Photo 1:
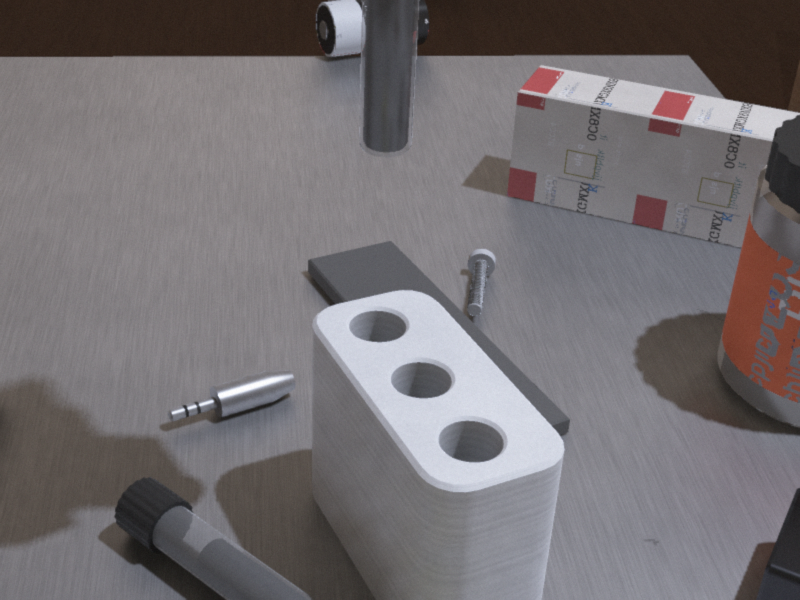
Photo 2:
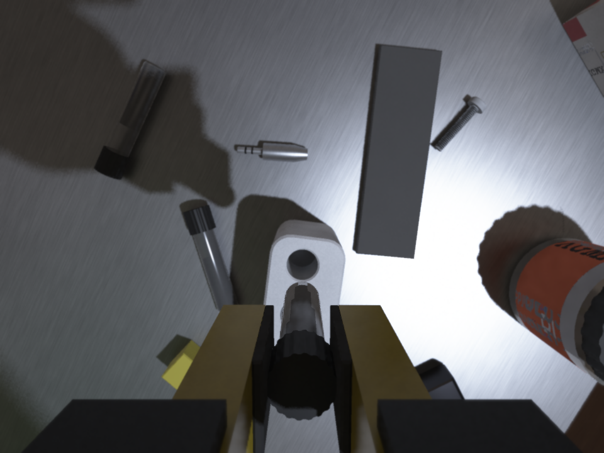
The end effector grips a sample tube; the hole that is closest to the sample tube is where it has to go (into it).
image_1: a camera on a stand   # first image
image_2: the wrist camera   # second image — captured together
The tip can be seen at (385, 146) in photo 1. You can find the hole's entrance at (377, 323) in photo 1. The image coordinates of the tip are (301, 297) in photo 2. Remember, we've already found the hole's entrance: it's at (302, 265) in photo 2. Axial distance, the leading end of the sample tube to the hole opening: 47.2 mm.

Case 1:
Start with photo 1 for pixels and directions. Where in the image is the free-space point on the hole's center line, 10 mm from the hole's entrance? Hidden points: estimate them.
(379, 289)

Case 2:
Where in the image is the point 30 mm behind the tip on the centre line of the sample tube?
(390, 13)

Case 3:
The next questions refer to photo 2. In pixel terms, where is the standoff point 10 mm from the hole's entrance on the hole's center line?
(302, 270)

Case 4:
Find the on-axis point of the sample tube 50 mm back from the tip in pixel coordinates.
(301, 362)

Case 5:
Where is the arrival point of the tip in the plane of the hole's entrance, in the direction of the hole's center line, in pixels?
(301, 266)

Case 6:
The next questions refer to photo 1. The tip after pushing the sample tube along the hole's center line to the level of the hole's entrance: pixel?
(378, 324)

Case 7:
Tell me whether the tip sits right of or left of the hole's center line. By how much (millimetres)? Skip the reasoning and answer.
Right, 0.2 mm
